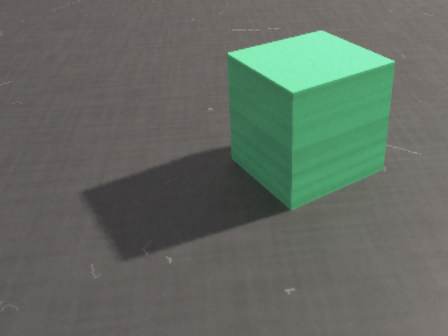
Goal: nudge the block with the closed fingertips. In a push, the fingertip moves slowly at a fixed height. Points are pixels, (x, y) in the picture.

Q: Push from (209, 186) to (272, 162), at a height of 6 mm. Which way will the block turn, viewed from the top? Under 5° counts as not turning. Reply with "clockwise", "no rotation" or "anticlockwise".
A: no rotation
